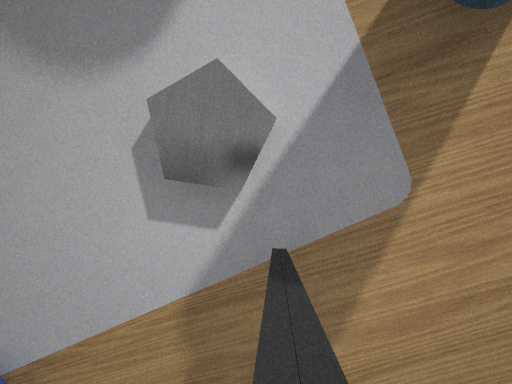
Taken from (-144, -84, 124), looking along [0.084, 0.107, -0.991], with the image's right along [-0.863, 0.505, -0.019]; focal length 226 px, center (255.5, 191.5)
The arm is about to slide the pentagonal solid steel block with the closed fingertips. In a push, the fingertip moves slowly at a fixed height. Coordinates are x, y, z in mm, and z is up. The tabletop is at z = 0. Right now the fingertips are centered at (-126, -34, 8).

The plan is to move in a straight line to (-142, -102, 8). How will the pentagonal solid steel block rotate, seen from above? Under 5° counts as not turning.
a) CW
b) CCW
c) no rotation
b

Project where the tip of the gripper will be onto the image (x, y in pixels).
(239, 131)
